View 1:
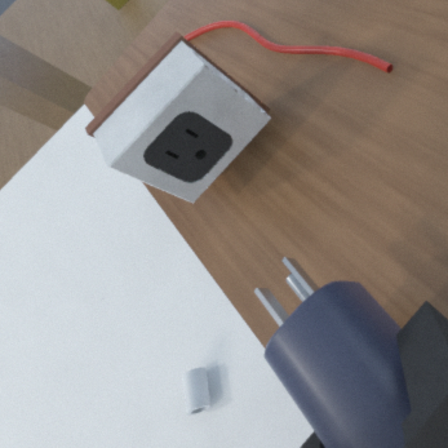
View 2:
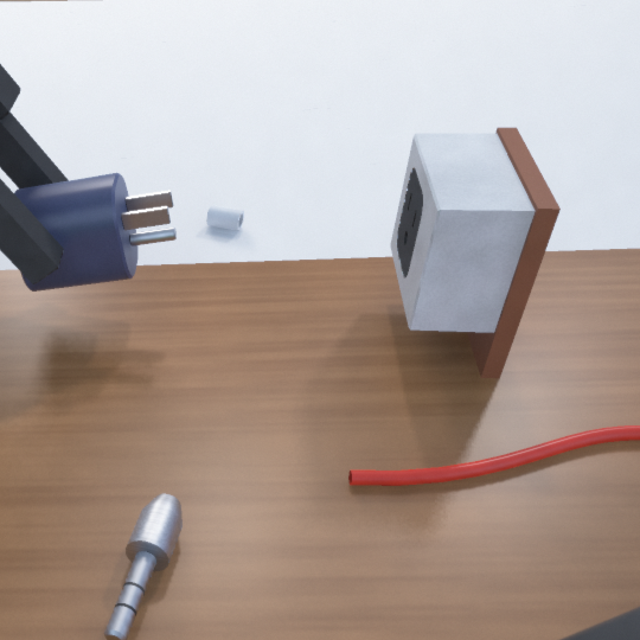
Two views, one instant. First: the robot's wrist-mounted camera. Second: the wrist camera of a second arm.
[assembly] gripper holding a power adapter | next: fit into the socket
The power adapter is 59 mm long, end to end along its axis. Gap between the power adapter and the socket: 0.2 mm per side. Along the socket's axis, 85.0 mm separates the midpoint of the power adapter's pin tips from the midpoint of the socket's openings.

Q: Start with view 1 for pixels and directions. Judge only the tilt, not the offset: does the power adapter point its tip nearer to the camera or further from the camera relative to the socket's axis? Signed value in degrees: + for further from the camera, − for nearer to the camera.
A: -9.9

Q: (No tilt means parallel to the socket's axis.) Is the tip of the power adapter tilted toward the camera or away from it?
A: toward

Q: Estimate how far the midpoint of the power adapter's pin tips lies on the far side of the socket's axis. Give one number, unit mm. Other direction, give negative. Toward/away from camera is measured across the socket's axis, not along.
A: -1.9

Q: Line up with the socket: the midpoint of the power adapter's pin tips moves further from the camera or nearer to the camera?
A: Further

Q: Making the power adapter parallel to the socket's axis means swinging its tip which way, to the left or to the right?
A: Right

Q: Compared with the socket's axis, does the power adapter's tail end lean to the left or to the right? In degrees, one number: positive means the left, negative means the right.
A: -3.2
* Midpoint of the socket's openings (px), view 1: (191,149)
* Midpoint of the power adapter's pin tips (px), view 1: (282,274)
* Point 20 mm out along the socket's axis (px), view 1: (207,172)
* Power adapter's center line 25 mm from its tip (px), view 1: (330,334)
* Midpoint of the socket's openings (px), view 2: (409,223)
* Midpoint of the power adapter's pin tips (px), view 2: (173,219)
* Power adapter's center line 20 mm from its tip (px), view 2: (121,227)
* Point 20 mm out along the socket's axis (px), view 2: (351,222)
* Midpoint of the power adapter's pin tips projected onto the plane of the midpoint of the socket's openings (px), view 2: (410,222)
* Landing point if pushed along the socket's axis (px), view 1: (191,144)
